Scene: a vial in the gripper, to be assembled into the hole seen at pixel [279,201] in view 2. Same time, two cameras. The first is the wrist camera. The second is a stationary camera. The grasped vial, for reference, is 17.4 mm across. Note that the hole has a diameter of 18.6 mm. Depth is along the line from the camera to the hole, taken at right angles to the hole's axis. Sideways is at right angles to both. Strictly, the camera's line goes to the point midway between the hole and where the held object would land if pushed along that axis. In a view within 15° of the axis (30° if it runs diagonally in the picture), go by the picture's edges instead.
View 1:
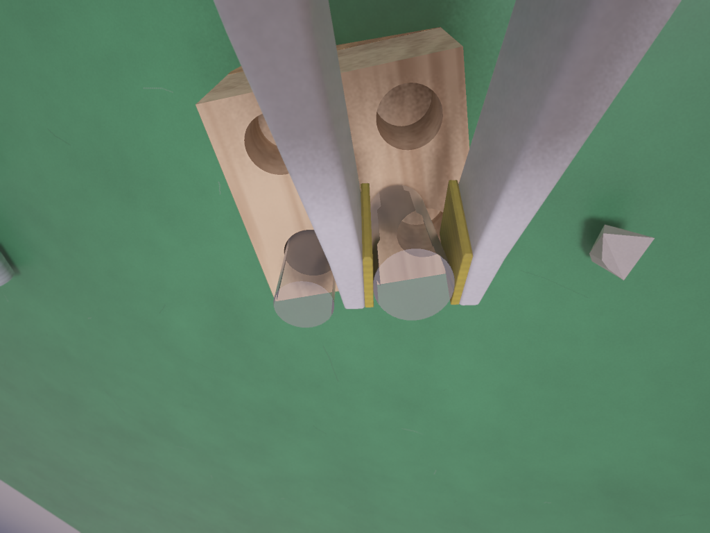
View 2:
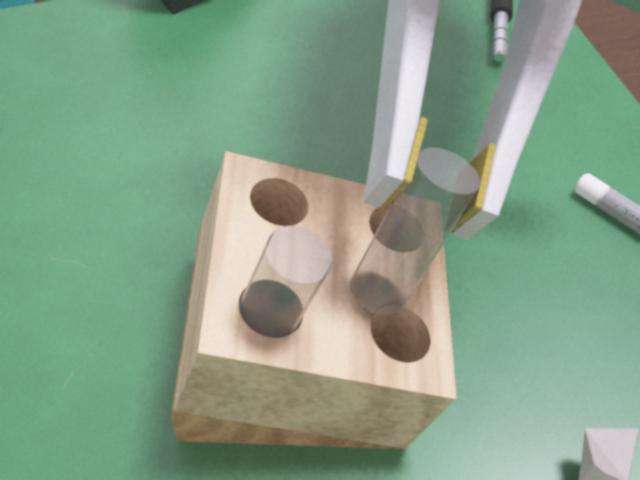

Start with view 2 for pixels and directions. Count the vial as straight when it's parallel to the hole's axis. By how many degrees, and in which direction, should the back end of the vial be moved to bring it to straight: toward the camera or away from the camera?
9°, toward the camera
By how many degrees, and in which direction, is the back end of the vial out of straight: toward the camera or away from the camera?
9°, away from the camera
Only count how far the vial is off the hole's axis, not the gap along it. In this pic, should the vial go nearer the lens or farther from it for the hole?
Farther
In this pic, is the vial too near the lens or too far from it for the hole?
Too near
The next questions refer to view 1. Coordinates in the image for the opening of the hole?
x=276, y=144
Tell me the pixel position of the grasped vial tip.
x=397, y=211
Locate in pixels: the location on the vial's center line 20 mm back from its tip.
x=402, y=235
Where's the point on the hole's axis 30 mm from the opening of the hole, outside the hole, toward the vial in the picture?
x=257, y=190
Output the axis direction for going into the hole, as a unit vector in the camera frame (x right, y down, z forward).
[-0.01, -0.57, 0.82]
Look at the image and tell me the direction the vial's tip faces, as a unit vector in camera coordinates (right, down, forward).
[0.00, -0.43, 0.90]
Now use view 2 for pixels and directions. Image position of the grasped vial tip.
x=376, y=294
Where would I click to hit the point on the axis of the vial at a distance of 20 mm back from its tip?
x=403, y=247
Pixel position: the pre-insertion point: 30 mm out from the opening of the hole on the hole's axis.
x=308, y=135
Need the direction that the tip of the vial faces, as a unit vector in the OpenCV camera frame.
[-0.33, 0.69, 0.64]
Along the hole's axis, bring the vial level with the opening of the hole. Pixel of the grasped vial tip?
x=374, y=296
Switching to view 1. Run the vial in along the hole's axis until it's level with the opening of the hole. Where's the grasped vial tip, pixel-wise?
x=396, y=209
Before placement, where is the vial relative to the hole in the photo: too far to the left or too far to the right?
It's too far to the right.
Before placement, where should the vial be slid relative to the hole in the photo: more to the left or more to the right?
It should be slid more to the left.
